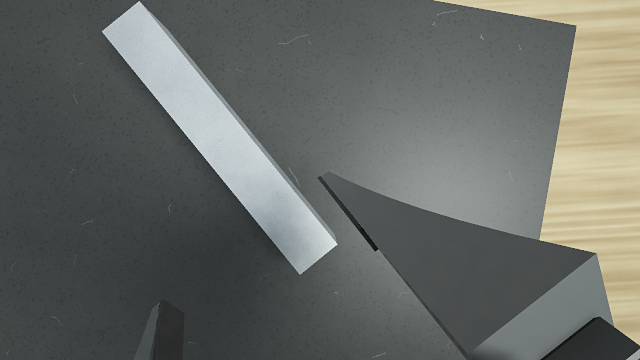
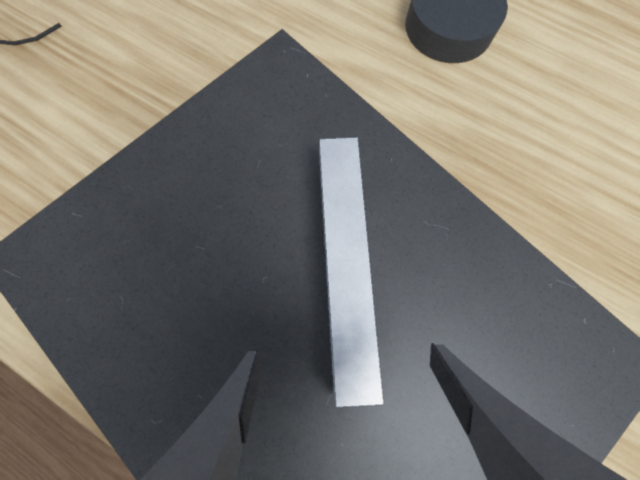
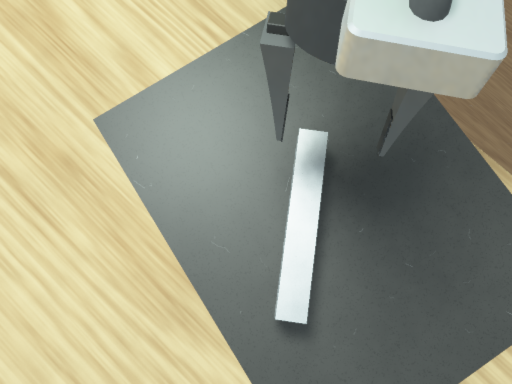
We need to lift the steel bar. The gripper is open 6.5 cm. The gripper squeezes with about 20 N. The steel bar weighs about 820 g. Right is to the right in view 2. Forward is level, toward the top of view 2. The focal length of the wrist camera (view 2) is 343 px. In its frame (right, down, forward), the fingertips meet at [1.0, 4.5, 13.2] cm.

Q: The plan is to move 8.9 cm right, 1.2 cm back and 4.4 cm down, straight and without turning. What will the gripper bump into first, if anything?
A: Nothing

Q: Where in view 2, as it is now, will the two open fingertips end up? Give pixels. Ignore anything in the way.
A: [451, 379] and [580, 374]

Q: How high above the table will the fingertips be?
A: 3.4 cm
